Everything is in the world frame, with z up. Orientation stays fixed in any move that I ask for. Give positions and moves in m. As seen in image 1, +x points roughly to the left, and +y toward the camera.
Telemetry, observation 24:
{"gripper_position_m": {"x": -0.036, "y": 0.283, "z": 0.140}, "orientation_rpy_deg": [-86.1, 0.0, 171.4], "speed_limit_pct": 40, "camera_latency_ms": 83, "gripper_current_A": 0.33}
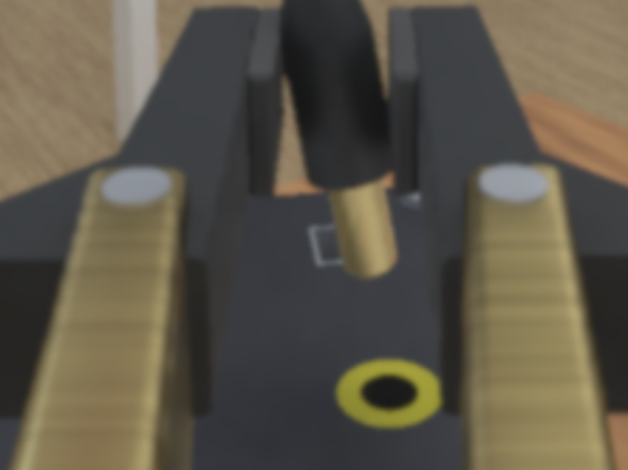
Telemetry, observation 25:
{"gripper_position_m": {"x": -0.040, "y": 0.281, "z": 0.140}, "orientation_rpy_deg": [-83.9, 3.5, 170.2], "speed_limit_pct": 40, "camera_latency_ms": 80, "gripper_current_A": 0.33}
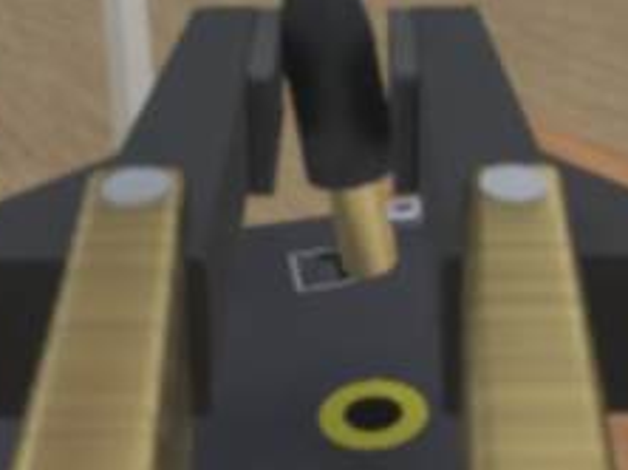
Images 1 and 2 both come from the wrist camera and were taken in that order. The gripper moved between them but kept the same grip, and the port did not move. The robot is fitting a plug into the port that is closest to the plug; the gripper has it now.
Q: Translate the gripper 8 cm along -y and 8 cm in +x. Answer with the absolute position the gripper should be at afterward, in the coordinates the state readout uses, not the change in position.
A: {"x": 0.040, "y": 0.201, "z": 0.140}
